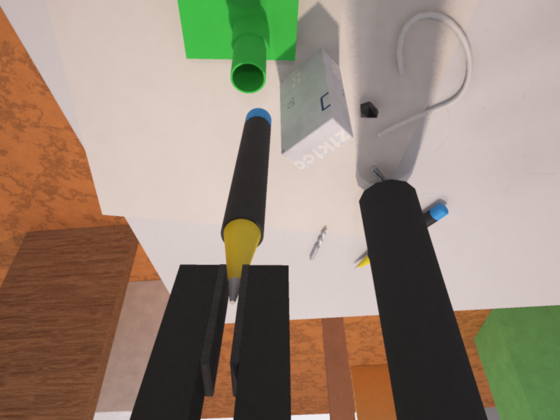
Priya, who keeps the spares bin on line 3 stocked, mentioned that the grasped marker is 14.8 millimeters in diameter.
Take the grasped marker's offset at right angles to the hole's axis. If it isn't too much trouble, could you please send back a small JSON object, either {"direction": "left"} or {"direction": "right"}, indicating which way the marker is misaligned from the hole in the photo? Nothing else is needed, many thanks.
{"direction": "right"}
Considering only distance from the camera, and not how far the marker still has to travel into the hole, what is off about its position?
It is too far from the camera
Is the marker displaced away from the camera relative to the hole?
Yes
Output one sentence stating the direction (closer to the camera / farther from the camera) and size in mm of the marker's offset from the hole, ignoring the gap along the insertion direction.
The marker is 5 mm farther from the camera.
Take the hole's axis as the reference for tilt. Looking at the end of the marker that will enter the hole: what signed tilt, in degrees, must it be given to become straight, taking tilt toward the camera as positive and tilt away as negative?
17°
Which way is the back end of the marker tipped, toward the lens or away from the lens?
Toward the lens
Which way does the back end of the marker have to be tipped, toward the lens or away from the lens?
Away from the lens
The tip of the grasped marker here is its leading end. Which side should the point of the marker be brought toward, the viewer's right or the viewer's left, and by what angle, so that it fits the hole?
The viewer's left, 3°
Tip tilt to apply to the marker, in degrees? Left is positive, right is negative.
+3°
